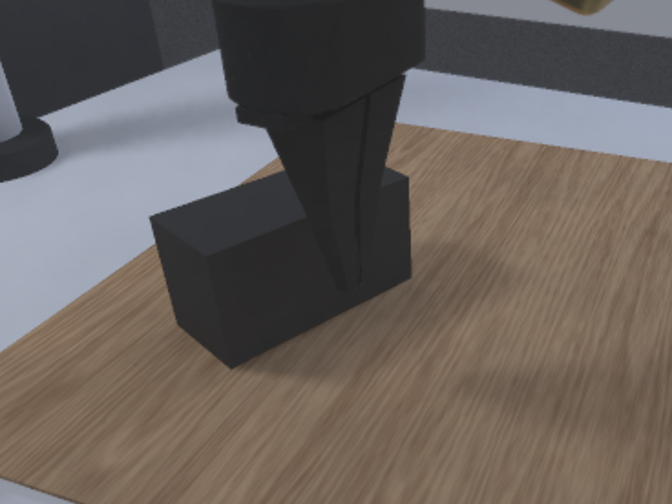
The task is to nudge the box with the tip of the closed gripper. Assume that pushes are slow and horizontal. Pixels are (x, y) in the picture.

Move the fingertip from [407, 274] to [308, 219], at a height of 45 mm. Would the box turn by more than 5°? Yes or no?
Yes
